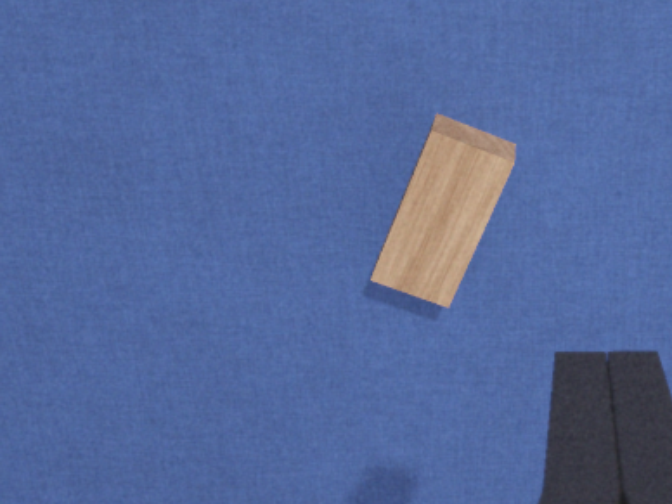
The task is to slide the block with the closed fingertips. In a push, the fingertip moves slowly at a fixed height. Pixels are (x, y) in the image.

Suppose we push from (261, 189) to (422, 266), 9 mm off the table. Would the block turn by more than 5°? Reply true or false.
true
